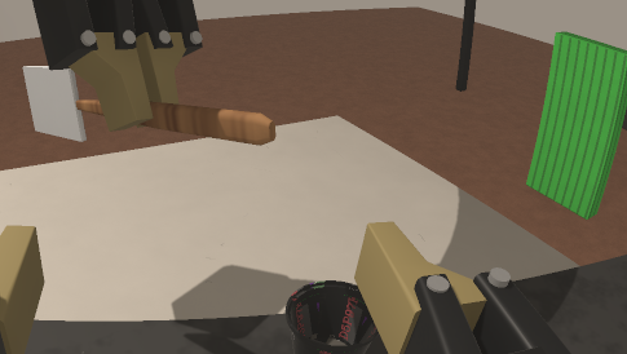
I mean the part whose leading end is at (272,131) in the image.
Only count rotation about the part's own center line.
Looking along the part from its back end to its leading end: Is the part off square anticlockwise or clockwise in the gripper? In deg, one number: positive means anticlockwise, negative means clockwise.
-10
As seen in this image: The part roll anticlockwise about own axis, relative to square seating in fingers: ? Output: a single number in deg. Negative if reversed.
10
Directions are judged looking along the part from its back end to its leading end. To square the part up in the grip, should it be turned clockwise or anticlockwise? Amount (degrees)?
Anticlockwise, 10°
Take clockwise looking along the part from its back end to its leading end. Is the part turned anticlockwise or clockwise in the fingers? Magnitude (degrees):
Clockwise, 10°
